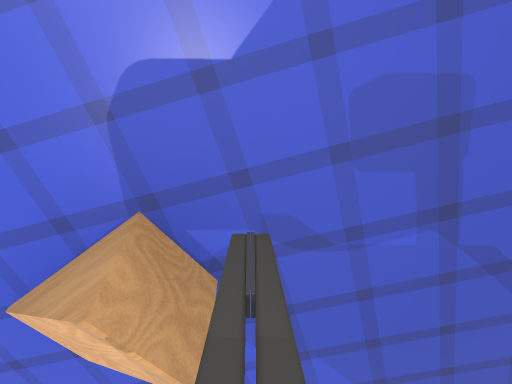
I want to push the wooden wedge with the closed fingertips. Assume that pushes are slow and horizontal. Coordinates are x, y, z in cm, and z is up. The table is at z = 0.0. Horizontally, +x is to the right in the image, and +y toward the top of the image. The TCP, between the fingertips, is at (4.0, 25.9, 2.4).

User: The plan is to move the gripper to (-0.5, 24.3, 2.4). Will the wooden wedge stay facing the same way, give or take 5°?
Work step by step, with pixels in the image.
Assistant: The push goes from (250, 243) to (116, 280).
In the image, it goes mostly left.
The center of mass is at (117, 313). Projected to the push's height, it's at (110, 328).
The push's line passes above the center of mass.
Pushing left, above the center of mass, turns it counterclockwise.
Answer: No
